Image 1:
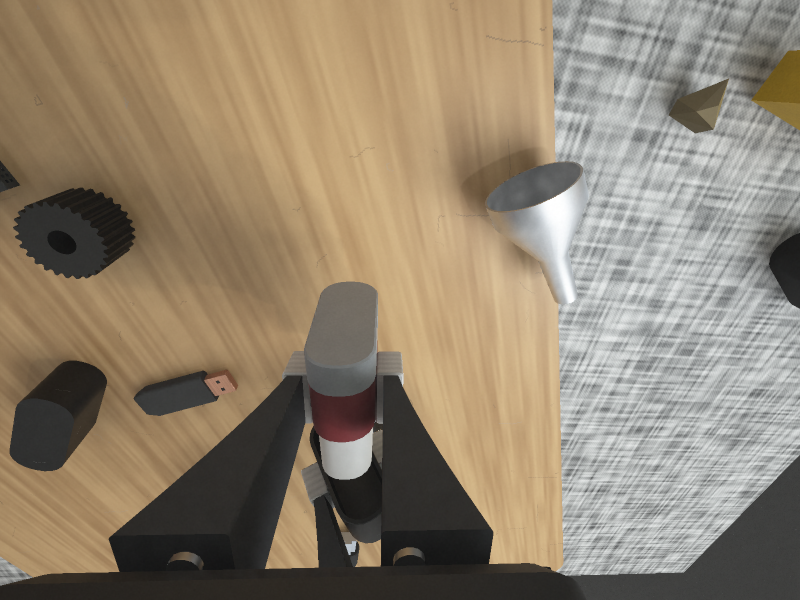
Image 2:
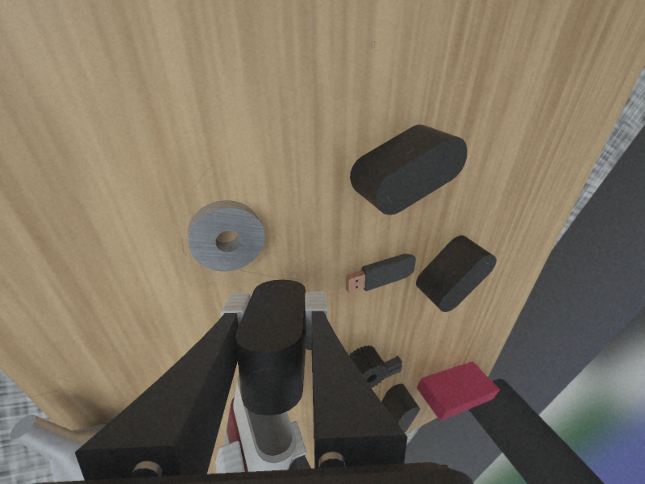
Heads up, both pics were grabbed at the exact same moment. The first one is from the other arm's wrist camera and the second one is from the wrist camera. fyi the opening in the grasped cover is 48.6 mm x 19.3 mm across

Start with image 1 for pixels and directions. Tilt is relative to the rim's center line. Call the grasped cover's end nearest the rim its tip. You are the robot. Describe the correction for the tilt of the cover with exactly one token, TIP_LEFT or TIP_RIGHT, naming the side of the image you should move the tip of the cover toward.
TIP_RIGHT
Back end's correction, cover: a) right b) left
b
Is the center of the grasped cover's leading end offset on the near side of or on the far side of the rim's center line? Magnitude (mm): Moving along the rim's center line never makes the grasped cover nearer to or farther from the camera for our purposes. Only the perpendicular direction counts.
3 mm to the far side
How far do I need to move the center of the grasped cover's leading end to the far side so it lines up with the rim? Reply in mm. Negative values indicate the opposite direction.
-3
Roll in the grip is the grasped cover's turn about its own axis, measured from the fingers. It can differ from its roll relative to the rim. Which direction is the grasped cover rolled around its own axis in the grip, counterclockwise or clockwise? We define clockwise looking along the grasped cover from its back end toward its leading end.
clockwise
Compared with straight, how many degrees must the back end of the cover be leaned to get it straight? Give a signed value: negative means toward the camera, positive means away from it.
-13°
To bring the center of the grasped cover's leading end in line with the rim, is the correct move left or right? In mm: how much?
2 mm right
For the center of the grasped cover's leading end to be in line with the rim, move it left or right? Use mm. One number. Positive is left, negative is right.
-2
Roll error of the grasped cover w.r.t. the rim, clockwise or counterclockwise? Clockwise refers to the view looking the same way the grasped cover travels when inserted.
clockwise
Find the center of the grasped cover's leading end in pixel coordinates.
(347, 461)
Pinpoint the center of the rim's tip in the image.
(350, 425)
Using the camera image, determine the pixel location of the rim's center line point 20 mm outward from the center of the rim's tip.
(352, 458)
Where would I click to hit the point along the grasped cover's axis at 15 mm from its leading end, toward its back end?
(353, 475)
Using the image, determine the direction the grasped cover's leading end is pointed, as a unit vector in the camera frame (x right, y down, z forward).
[-0.09, -0.71, -0.70]
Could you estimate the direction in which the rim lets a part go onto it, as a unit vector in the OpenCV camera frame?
[0.04, -0.86, -0.51]
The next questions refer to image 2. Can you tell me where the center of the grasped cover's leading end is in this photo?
(277, 363)
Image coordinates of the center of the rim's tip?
(265, 407)
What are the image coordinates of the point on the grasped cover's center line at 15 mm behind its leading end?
(276, 333)
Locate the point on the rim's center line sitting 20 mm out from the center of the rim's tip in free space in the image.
(271, 378)
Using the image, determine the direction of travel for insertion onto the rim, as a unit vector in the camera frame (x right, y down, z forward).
[-0.24, 0.86, 0.46]
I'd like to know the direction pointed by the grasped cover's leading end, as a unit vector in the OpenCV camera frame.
[-0.01, 0.94, 0.33]
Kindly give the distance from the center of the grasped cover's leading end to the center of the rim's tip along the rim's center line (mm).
25
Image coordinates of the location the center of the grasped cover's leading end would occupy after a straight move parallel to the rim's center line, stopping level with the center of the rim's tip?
(268, 401)
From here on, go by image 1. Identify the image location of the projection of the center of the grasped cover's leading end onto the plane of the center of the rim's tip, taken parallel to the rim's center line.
(344, 420)
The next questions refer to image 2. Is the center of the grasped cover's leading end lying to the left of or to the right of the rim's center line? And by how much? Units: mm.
1 mm right
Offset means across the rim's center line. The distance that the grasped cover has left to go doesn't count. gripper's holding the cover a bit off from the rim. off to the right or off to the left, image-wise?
to the right
